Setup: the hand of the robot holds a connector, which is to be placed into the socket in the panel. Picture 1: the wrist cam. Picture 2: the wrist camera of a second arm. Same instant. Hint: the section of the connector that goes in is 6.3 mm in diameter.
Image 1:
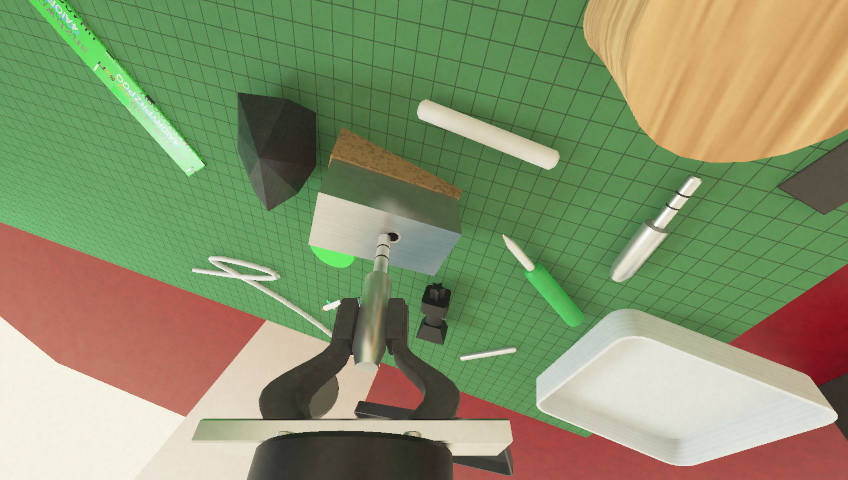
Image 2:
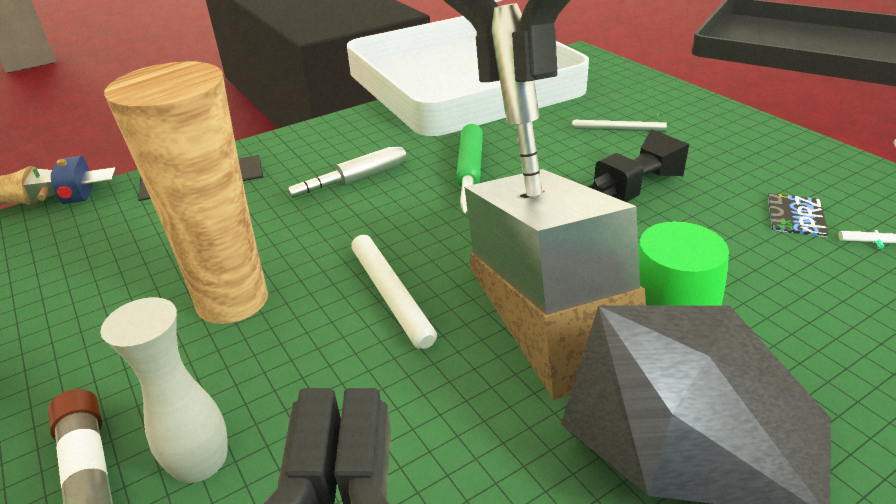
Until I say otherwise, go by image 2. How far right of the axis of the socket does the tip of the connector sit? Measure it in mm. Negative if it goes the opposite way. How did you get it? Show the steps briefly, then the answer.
Tip at [534, 195], socket at [528, 195]
Gap along the axis ≈ 0.6 mm
Pushed straight in, it lands at [534, 196]
Its miss has a component of 6.4 px right
Scale that way ≈ 2.59 px/mm
Offset = 6.4 / 2.59 = 2.5 mm
Answer: 2.5
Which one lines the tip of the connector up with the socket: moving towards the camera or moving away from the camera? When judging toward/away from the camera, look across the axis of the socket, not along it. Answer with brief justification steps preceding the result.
Image 2: tip at [534, 195], socket at [528, 195]
Image 1: tip at [384, 237], socket at [392, 236]
Let g be the gap along the axis, d the offset away from image 2's camera, and s the offset to the right in image 2
s ≈ 2.5 mm
In image 2 it looks -0.3 mm out along the axis: 0.96 g + 0.28 d = -0.3
In image 1 it looks -3.9 mm across the axis (right is positive): 0.8 d - 0.6 s = -3.9
Solving: g = 0.6 mm, d = -3.0 mm
Answer: away
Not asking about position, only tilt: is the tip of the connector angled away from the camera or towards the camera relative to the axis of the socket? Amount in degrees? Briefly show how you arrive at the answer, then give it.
If it were straight, the connector would be seen about 74° from end-on
It's seen about 71° from end-on
Its back end leans 74 - 71 = 3° towards the camera, so its tip points away from the camera
Answer: away, 3 degrees
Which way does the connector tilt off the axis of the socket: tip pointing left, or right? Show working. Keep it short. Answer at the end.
Tip at [534, 195]
50 mm back along its center line: [514, 64]
If it were straight, that would be at [521, 62]
The difference has a component of 7.0 px left
At about 2.8 px/mm, that's 7.0 / 2.8 = 2.5 mm
Its back end leans asin(2.5 / 50) = 3° that way, so its tip points right
Answer: right
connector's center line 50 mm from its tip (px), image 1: [373, 318]
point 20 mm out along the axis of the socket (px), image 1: [389, 266]
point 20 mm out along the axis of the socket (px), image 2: [523, 145]
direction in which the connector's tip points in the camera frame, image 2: [0.19, 0.91, 0.38]
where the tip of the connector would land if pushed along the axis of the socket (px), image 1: [385, 236]
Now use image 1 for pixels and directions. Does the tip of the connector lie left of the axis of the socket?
yes
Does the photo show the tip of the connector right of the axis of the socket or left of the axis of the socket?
left
